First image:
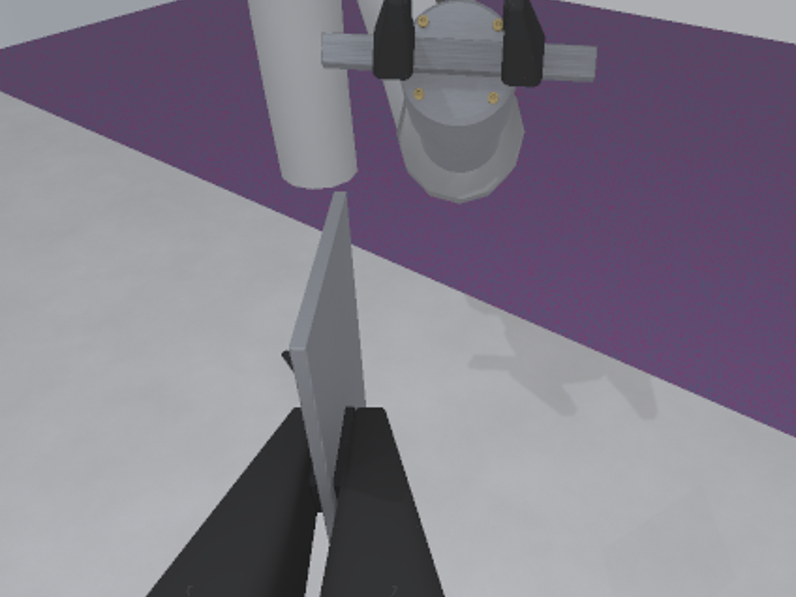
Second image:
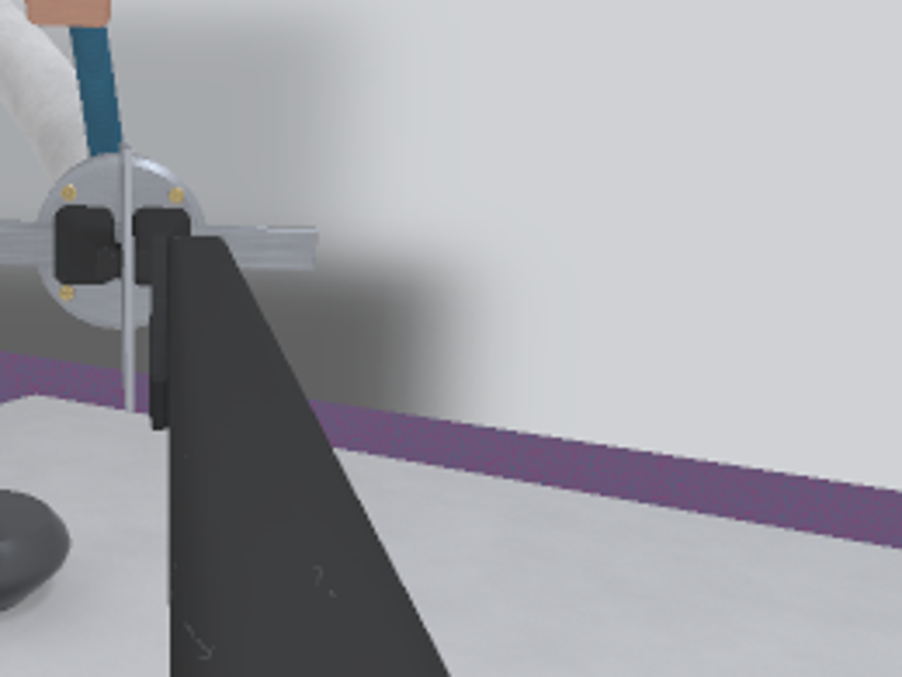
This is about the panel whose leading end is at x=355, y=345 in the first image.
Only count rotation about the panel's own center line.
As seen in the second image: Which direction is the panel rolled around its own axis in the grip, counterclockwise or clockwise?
counterclockwise

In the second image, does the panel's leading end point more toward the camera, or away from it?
toward
